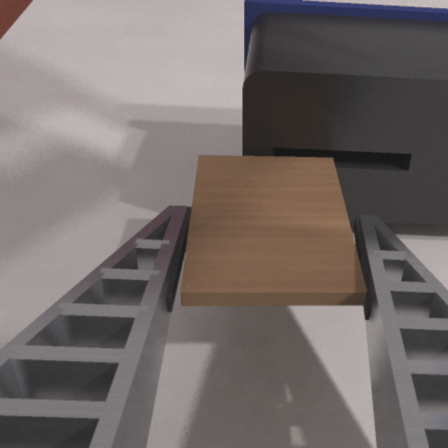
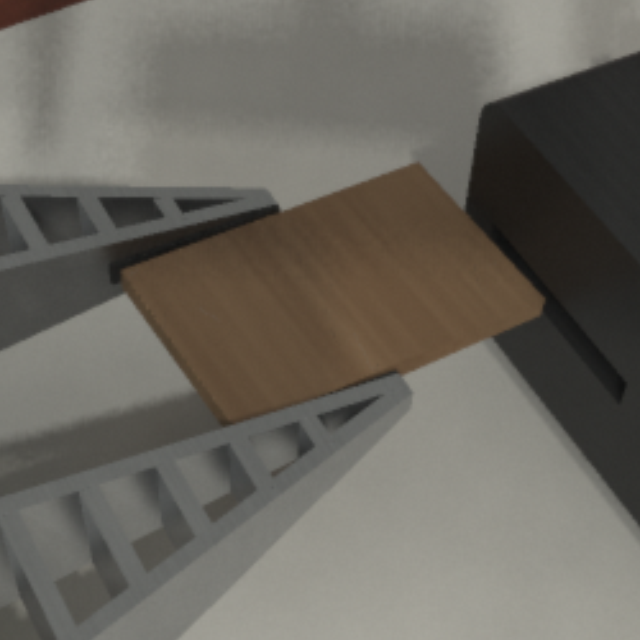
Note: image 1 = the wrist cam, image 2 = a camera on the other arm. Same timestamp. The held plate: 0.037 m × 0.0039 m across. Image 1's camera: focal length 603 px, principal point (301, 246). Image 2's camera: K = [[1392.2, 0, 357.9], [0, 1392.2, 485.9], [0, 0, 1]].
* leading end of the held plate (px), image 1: (266, 162)
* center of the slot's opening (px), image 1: (341, 159)
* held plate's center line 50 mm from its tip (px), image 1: (273, 273)
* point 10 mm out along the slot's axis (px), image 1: (344, 178)
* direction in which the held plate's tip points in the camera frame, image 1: [-0.08, -0.58, 0.81]
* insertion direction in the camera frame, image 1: [-0.01, -0.63, 0.78]
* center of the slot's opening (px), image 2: (554, 311)
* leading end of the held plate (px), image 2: (478, 235)
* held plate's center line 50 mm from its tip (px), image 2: (224, 337)
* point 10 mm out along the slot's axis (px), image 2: (503, 332)
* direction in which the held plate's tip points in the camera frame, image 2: [0.83, -0.39, 0.39]
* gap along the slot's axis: 1.4 mm
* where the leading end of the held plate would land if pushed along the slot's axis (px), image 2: (485, 233)
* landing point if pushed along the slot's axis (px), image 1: (266, 159)

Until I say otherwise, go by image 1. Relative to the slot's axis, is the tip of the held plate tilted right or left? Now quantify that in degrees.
left, 4°

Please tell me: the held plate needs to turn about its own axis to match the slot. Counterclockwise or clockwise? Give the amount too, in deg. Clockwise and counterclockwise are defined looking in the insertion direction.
counterclockwise, 1°

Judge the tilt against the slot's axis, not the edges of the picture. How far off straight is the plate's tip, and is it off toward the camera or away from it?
3°, away from the camera

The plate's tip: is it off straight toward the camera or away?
Away, by 3°.

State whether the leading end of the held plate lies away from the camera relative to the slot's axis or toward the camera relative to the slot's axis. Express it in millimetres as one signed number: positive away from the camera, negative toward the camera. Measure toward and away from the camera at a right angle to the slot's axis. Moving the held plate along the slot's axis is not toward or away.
-0.5
